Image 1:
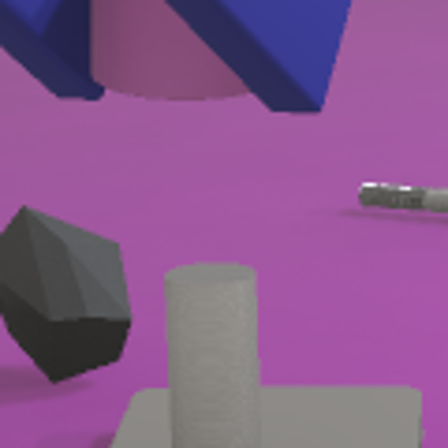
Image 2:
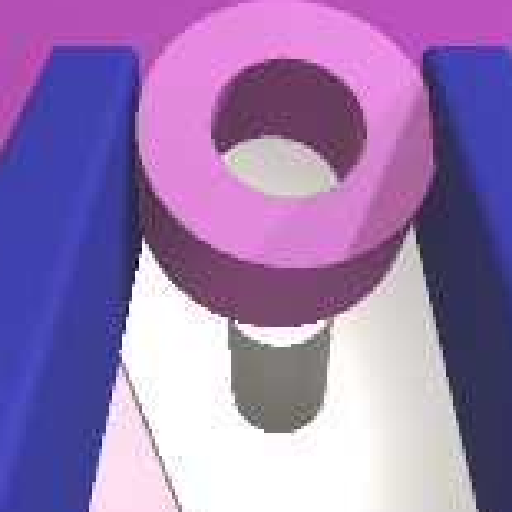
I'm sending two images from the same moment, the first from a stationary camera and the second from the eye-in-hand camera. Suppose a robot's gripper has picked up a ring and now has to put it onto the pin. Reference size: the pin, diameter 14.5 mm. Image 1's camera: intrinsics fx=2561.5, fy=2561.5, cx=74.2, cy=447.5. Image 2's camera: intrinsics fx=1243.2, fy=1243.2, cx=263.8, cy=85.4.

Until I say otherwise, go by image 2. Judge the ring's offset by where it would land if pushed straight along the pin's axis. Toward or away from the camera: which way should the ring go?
Away from the camera

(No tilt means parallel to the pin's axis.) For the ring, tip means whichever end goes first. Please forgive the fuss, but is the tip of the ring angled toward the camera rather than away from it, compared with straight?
No

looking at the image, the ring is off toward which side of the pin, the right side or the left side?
the left side

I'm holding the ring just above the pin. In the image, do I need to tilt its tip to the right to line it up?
Yes
